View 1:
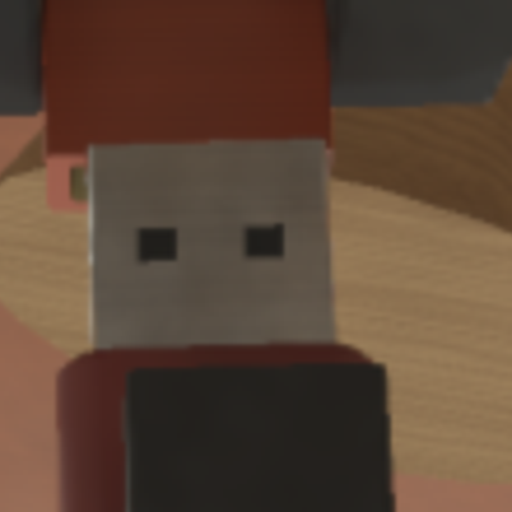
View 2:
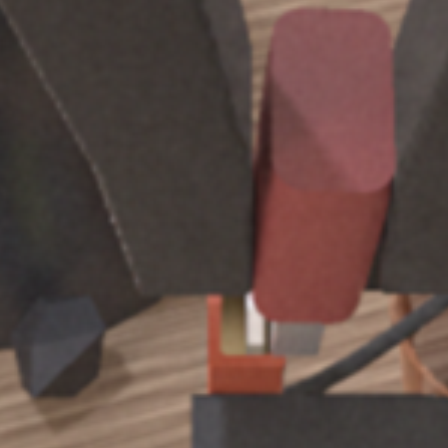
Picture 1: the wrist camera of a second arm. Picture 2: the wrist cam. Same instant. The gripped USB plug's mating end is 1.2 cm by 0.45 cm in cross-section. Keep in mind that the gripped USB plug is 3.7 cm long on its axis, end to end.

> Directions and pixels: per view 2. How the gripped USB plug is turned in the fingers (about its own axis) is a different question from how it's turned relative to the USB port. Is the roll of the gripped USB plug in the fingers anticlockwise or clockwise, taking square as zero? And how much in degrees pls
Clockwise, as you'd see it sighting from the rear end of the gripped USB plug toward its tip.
0 degrees
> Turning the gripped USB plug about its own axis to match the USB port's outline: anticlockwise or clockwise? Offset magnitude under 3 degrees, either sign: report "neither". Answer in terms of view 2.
neither
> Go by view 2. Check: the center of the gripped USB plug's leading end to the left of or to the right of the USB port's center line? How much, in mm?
4 mm right
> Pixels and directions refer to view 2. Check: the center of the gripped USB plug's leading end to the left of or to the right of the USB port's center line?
Right
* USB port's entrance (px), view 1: [188, 181]
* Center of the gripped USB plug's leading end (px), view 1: [205, 158]
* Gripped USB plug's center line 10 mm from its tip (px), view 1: [212, 341]
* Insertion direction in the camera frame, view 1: [-0.02, -0.96, 0.26]
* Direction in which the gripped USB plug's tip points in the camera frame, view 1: [-0.03, -0.95, 0.30]
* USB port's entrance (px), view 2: [246, 292]
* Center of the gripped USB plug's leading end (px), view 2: [293, 297]
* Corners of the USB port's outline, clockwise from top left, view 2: [220, 232], [271, 232], [272, 354], [220, 354]
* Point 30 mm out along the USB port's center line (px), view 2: [253, 139]
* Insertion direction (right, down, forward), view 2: [-0.02, 0.24, 0.97]
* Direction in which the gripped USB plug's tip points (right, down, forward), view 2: [-0.06, 0.23, 0.97]
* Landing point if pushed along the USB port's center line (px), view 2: [293, 300]
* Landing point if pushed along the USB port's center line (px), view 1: [204, 145]
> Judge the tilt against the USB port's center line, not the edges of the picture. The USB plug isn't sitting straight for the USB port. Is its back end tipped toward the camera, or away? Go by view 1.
Toward
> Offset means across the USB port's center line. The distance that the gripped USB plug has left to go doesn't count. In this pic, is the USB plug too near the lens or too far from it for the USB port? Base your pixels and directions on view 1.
Too near
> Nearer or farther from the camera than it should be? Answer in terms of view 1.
nearer
